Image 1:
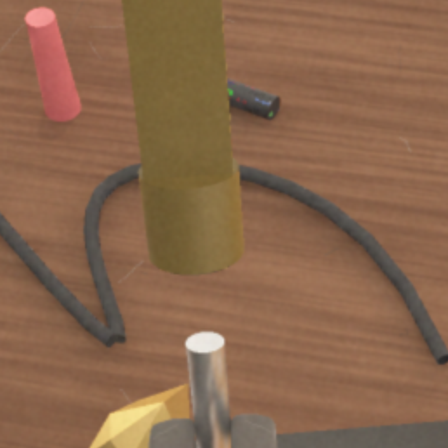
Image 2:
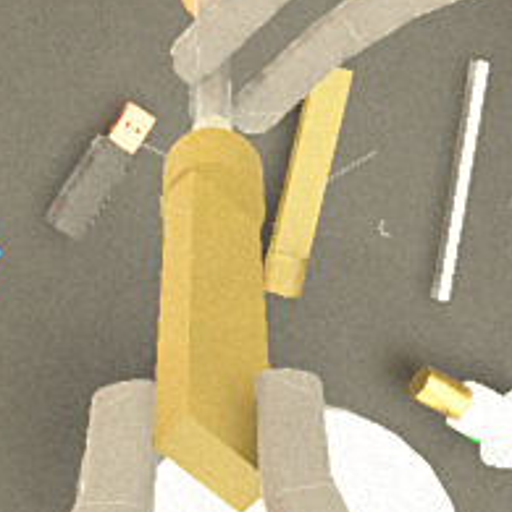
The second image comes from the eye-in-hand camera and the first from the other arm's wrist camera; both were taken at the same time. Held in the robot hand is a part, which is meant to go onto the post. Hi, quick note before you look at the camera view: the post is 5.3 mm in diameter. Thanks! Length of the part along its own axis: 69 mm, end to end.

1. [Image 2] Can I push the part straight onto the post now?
Yes. It's lined up and straight, so slide it straight on.
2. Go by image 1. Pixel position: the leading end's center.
[196, 253]
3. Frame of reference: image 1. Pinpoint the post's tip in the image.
[205, 342]
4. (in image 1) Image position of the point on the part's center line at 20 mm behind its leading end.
[182, 103]
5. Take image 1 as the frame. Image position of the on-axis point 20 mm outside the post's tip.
[192, 207]
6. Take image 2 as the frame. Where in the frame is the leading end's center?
[213, 172]
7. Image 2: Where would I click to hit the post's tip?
[212, 133]
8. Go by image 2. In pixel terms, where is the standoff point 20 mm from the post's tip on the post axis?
[212, 192]
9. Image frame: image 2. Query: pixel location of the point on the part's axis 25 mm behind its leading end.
[213, 257]
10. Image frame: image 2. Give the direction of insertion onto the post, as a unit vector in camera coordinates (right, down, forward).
[-0.05, -0.48, 0.87]
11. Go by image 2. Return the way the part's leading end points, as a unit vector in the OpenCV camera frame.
[-0.05, -0.48, 0.87]
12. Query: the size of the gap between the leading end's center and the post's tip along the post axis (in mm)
14 mm
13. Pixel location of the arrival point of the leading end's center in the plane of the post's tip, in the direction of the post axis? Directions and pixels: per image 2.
[212, 133]
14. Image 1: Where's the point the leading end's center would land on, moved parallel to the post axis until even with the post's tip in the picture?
[204, 342]
